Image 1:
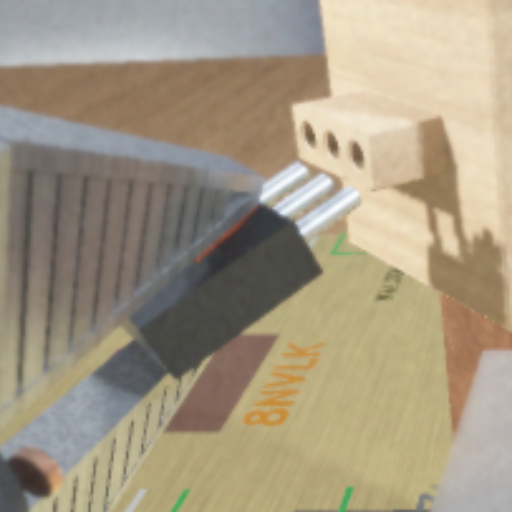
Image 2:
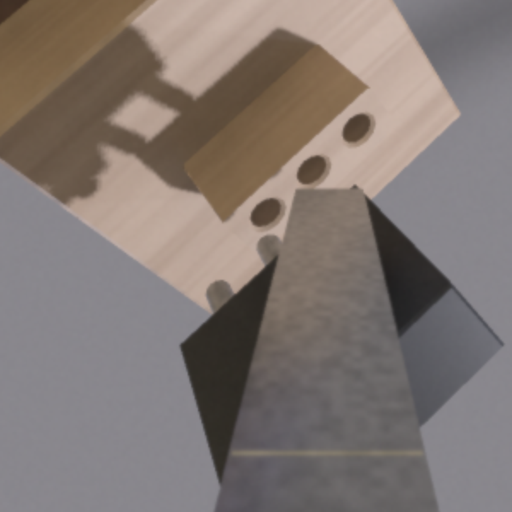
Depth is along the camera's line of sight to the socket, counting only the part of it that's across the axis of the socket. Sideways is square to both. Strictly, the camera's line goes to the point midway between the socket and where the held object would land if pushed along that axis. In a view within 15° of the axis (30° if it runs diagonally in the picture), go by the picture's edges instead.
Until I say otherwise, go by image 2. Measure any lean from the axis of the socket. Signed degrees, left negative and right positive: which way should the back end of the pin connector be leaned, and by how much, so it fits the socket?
+2°

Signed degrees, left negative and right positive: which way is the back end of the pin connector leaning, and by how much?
-2°

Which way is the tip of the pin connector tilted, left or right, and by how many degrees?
Right, 2 degrees

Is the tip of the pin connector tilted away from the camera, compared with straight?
Yes

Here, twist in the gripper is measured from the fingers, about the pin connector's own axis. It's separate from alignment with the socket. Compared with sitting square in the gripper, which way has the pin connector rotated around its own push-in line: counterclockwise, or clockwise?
It has rotated counterclockwise, by 29 degrees.

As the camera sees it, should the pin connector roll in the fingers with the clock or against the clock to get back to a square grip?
with the clock

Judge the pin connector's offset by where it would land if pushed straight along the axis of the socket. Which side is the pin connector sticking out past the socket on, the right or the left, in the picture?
left
